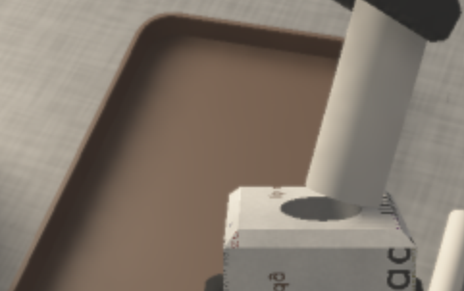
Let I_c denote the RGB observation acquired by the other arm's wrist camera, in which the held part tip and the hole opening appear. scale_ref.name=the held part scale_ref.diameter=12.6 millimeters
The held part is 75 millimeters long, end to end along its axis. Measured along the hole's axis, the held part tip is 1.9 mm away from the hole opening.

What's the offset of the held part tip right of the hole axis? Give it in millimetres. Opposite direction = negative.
+3.5

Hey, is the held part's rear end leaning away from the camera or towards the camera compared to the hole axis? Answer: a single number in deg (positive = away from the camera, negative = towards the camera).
+7

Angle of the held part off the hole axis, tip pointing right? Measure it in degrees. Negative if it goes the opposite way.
-14

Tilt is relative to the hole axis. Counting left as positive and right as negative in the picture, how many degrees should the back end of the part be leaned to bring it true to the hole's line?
14°

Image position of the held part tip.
(342, 194)

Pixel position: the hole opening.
(320, 208)

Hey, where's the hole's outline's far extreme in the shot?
(321, 196)

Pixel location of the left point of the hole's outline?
(279, 207)

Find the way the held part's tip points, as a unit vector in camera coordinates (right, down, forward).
[-0.26, 0.96, 0.13]

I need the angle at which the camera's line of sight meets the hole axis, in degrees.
73°

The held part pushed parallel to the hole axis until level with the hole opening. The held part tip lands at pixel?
(342, 205)

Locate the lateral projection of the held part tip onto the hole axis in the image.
(320, 197)
